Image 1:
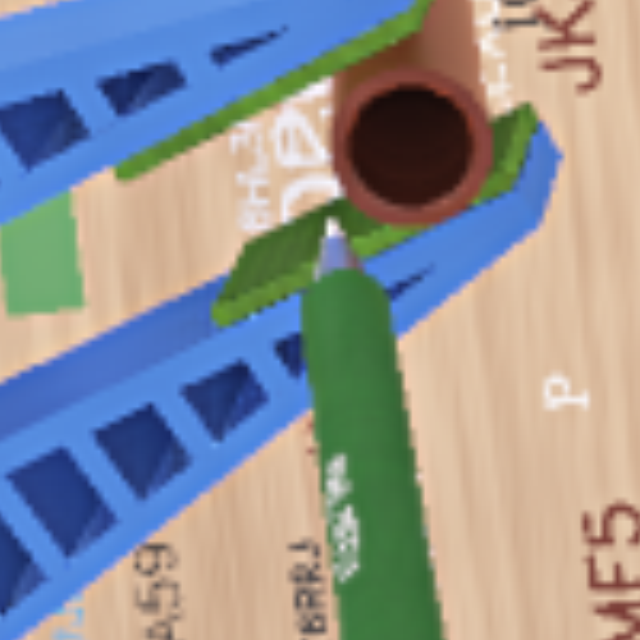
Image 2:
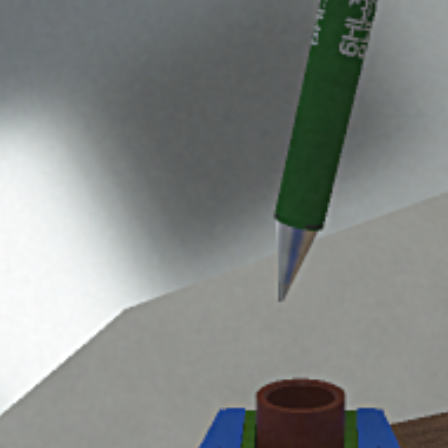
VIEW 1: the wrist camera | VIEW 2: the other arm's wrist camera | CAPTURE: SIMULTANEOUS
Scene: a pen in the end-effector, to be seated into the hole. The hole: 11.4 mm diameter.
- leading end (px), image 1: (332, 225)
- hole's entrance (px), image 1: (411, 149)
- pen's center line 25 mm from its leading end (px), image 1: (357, 395)
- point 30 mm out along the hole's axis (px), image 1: (418, 264)
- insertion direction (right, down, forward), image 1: [-0.05, -0.52, 0.85]
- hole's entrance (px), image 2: (300, 394)
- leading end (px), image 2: (280, 301)
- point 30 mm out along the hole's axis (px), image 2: (300, 215)
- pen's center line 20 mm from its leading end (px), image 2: (309, 172)
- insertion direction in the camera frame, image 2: [-0.01, 0.90, 0.43]
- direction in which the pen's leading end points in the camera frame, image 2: [-0.23, 0.86, 0.45]
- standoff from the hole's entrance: 18.2 mm
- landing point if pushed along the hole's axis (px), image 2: (281, 409)
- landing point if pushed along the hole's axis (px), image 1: (333, 158)
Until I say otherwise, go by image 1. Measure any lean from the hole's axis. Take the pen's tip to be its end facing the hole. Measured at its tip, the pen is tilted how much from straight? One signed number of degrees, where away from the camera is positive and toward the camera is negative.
-12°
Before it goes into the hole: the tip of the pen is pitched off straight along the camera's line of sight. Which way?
Toward the lens
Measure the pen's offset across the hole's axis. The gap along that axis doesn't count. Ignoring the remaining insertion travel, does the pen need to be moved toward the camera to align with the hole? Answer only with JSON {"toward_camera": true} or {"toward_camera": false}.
{"toward_camera": true}
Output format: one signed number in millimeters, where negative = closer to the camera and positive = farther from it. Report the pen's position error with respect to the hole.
0.7
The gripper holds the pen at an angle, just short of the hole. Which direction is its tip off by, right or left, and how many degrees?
Left, 4 degrees
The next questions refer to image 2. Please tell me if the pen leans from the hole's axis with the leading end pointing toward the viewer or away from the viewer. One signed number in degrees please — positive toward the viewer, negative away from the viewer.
-3
